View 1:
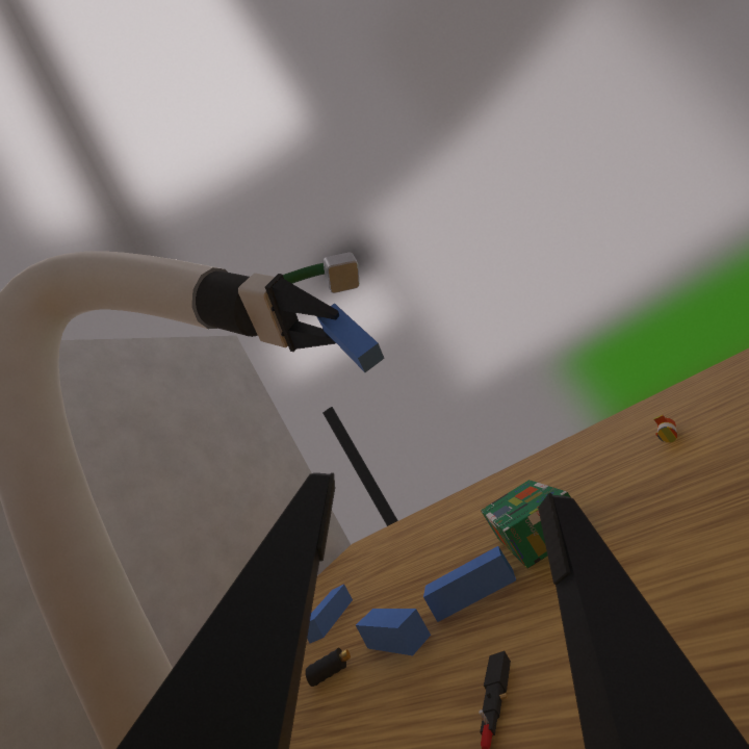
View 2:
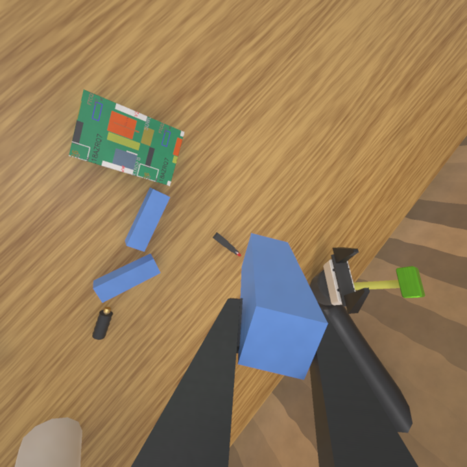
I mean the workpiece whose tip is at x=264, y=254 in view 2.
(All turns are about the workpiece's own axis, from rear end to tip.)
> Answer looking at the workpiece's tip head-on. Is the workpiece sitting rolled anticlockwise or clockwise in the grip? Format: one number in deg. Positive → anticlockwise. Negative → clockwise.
9.8
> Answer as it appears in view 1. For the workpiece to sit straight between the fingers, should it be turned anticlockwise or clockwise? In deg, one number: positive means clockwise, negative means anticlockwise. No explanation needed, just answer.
9.8
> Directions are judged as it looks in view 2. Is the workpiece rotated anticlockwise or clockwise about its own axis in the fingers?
Clockwise
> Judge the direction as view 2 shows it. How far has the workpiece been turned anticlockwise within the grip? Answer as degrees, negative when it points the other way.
-9.8
